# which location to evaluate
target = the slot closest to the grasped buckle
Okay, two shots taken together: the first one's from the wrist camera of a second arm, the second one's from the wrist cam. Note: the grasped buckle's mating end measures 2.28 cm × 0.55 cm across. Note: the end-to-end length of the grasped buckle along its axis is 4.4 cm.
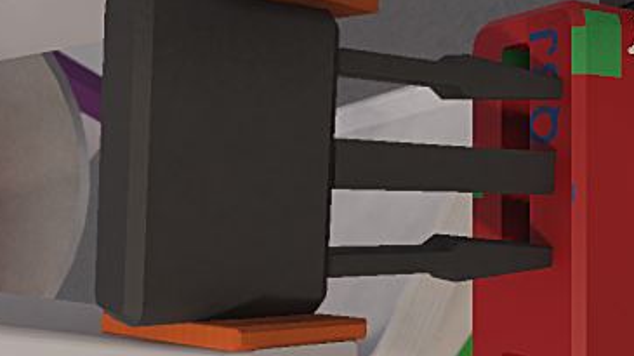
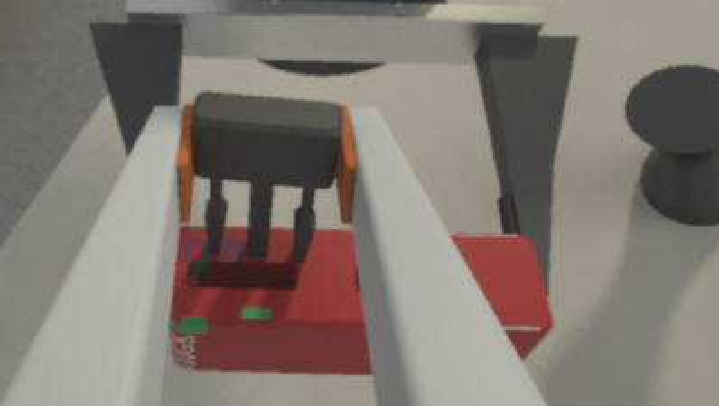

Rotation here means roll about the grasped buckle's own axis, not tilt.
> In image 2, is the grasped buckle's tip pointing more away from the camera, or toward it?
away
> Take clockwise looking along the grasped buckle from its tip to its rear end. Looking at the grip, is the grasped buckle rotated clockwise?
no
